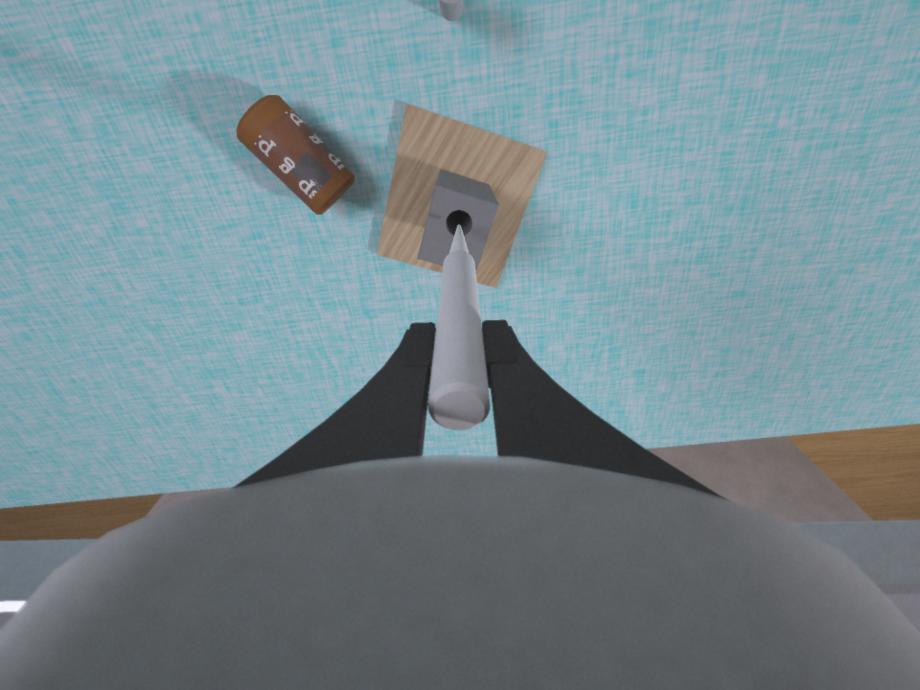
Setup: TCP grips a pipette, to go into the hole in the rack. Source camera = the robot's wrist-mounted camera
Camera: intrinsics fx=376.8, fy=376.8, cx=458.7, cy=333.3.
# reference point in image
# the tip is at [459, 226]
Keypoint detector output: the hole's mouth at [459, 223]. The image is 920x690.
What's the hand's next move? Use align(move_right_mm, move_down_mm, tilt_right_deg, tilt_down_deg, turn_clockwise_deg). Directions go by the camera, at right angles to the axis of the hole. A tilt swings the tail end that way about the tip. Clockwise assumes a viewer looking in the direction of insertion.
align(0.0, 0.0, 0, 0, 0)
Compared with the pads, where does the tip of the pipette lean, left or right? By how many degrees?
0 degrees
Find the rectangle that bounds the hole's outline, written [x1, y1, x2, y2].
[445, 210, 472, 236]
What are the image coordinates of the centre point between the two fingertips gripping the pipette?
[459, 333]
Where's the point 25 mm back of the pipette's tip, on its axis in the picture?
[459, 242]
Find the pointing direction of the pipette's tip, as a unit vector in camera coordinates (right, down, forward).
[0.00, -0.50, 0.87]
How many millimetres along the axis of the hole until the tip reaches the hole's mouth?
Hard to tell from nearly end-on: about 0 to 9 mm. A side view would settle it.
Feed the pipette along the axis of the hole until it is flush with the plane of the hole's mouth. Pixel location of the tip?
[459, 223]
